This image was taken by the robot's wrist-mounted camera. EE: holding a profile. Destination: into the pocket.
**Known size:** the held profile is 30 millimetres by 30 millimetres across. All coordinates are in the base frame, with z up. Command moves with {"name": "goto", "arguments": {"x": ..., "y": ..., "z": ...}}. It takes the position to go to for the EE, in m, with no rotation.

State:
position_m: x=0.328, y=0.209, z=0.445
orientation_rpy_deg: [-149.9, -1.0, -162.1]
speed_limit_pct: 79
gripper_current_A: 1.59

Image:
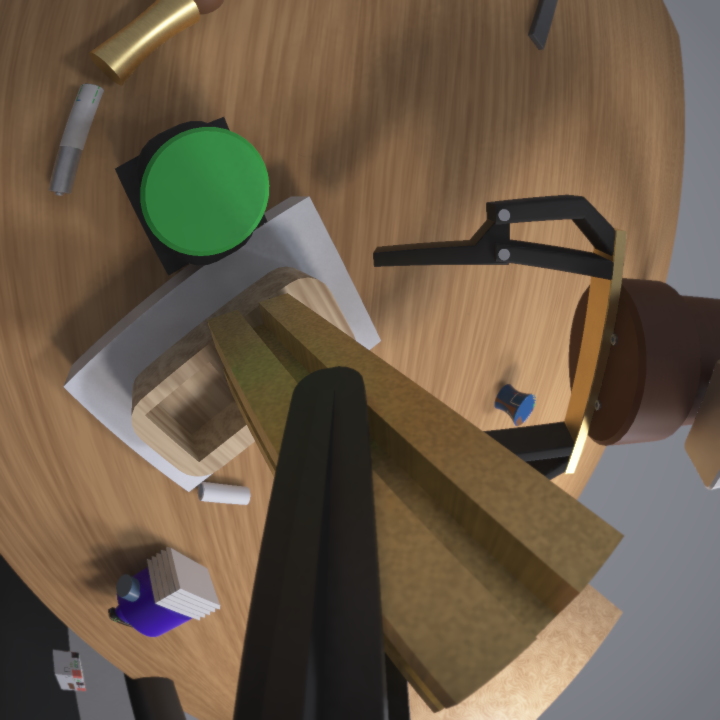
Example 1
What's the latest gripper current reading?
1.59 A
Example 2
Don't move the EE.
{"name": "goto", "arguments": {"x": 0.328, "y": 0.209, "z": 0.445}}
